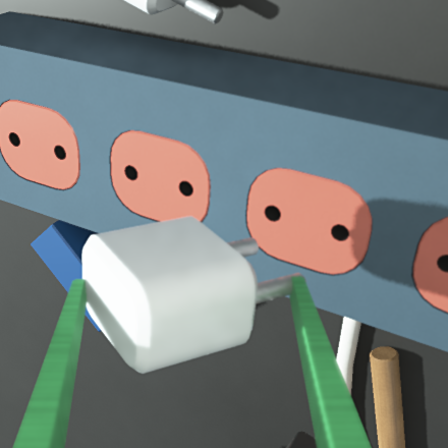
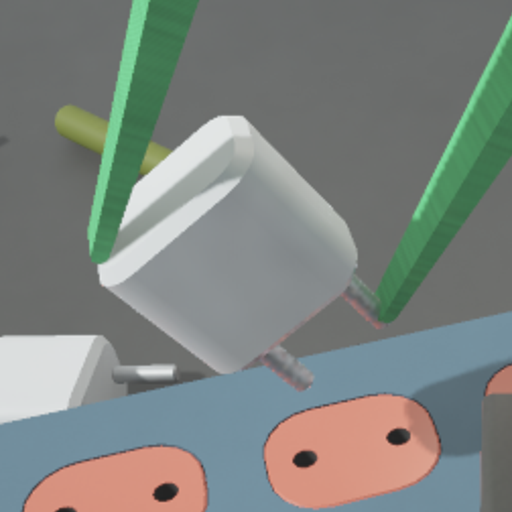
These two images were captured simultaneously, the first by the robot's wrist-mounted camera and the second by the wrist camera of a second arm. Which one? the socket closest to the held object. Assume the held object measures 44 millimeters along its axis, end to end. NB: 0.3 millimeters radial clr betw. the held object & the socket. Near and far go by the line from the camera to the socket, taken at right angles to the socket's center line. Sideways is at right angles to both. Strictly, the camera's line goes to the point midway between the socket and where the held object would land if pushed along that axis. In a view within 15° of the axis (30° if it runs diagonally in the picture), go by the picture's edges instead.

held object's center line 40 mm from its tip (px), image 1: x=124, y=300
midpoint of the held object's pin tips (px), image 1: x=277, y=262
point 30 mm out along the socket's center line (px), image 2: x=329, y=332
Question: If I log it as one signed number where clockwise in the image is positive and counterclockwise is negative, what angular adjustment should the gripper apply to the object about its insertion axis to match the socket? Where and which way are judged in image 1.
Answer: 2°
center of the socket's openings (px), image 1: x=305, y=222
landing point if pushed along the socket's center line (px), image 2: x=361, y=441
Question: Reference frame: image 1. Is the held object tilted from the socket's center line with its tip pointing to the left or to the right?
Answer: right
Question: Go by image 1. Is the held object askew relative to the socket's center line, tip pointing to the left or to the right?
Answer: right
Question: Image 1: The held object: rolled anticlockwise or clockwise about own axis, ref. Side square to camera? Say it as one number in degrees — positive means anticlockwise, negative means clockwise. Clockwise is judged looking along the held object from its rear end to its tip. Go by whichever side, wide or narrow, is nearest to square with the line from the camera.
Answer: -35
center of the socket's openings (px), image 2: x=352, y=447
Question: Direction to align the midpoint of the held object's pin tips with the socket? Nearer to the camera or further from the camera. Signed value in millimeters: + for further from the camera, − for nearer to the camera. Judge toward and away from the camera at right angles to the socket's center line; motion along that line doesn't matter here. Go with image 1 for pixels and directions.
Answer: 2.0
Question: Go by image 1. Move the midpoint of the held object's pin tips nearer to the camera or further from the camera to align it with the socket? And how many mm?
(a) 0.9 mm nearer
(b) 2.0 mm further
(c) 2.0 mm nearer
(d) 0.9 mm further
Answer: b
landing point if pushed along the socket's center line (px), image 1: x=313, y=221
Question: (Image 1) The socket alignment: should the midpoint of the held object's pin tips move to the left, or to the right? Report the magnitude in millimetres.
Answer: left, 1.4 mm
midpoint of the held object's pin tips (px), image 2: x=345, y=352
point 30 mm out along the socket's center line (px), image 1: x=257, y=276
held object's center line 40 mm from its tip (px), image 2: x=182, y=207
